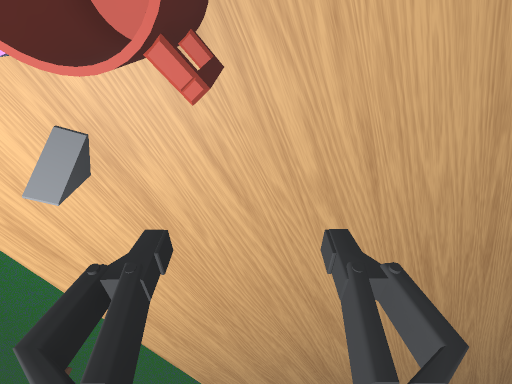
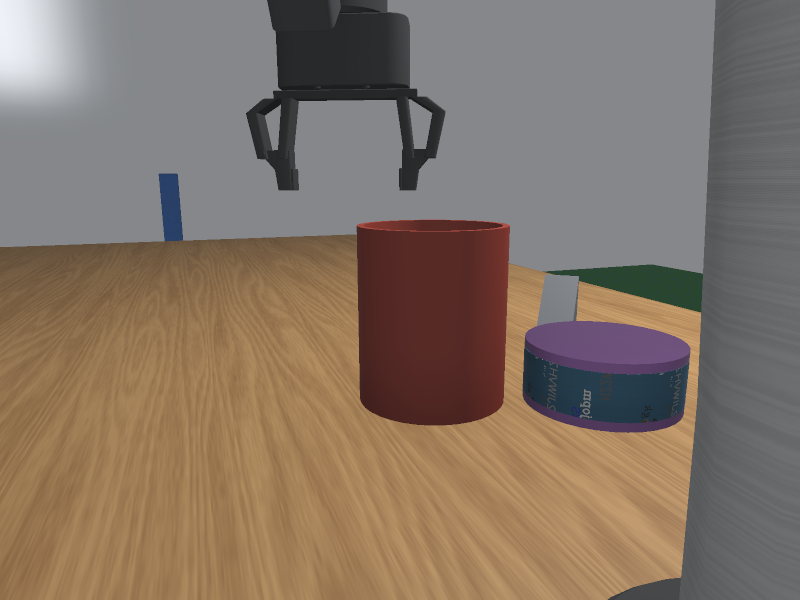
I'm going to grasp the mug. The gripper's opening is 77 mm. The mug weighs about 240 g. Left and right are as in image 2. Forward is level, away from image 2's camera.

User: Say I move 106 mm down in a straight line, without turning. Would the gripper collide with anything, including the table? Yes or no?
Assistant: No
